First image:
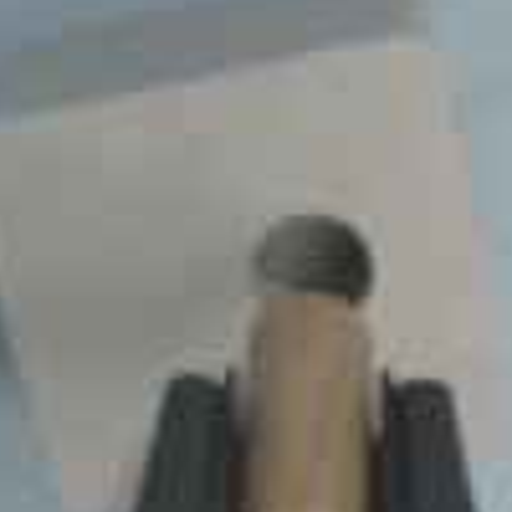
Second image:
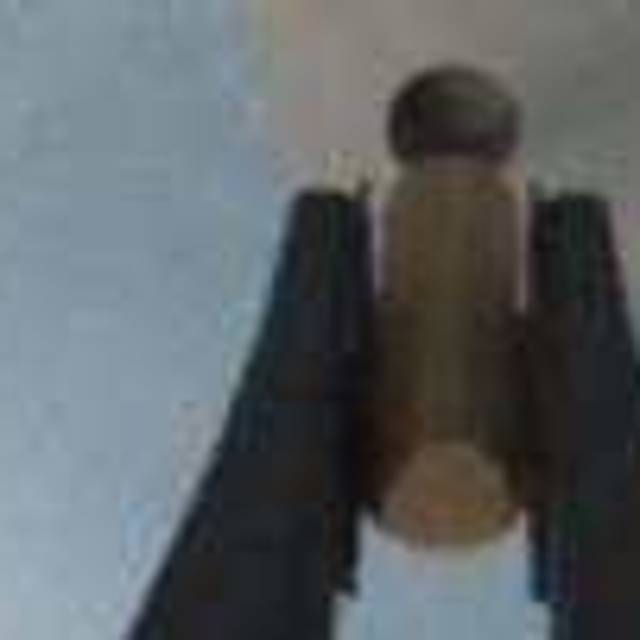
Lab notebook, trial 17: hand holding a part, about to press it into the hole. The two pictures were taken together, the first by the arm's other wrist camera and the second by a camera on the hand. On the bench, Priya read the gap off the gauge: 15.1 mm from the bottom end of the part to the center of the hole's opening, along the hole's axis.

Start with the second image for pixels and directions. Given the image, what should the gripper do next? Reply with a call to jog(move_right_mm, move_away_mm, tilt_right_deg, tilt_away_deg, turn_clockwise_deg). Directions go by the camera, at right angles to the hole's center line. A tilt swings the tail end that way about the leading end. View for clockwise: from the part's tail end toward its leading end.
jog(0.0, -0.1, 0, 0, 0)
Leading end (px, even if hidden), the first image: (310, 343)
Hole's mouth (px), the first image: (311, 272)
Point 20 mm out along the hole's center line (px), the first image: (309, 371)
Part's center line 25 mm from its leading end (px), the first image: (306, 494)
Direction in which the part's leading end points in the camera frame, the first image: [0.02, -0.44, 0.90]
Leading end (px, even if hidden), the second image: (451, 211)
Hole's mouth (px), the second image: (453, 127)
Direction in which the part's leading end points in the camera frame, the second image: [0.02, -0.44, 0.90]
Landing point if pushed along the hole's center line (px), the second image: (452, 128)
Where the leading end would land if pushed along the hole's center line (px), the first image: (311, 271)
